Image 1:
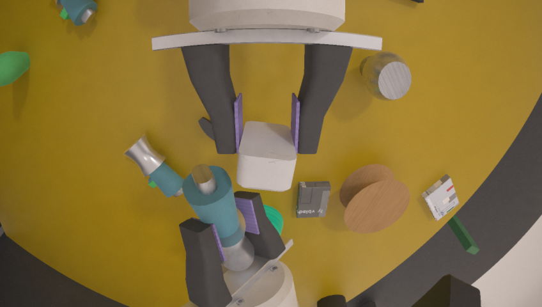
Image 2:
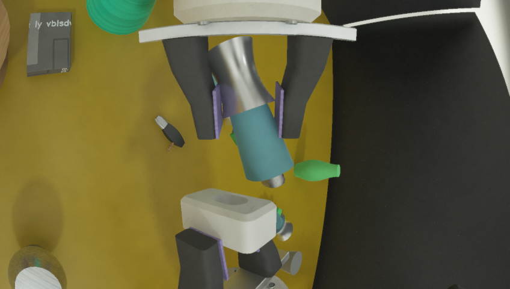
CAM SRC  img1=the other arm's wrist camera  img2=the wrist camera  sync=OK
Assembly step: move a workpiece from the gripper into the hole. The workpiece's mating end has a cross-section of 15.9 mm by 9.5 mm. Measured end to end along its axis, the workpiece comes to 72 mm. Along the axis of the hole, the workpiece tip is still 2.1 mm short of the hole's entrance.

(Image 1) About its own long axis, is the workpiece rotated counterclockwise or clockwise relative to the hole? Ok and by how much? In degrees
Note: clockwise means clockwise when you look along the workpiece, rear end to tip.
clockwise, 29°

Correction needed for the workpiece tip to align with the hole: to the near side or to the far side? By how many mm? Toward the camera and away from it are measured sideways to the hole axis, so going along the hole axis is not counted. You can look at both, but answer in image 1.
far side, 4 mm

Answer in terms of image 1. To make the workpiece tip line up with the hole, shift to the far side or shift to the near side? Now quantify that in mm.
far side, 4 mm

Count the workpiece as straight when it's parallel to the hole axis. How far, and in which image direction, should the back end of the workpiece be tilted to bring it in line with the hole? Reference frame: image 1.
15° to the left

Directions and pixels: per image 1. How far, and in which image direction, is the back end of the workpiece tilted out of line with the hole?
15° to the right

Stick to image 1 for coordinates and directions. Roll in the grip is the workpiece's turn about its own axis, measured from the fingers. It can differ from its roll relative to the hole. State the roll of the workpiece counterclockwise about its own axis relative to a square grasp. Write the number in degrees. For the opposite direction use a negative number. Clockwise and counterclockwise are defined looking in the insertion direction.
26

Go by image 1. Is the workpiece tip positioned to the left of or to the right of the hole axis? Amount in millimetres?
left, 28 mm

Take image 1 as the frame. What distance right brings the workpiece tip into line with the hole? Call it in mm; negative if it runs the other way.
28

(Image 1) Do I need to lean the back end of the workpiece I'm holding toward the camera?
Yes.

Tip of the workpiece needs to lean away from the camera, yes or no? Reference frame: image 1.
Yes
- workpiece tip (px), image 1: [201, 173]
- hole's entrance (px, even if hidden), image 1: [261, 169]
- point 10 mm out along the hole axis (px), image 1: [259, 186]
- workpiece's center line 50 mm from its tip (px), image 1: [226, 232]
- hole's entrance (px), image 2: [229, 199]
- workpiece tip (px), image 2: [273, 183]
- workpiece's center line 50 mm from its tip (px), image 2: [241, 91]
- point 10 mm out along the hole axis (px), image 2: [228, 177]
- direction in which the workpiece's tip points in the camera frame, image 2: [0.33, 0.93, 0.14]
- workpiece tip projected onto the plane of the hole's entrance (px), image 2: [273, 187]
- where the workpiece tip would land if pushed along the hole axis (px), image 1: [201, 169]

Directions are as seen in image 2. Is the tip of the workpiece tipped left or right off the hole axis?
right

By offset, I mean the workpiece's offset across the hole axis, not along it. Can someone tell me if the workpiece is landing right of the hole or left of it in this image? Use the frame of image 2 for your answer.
It's landing right of it.
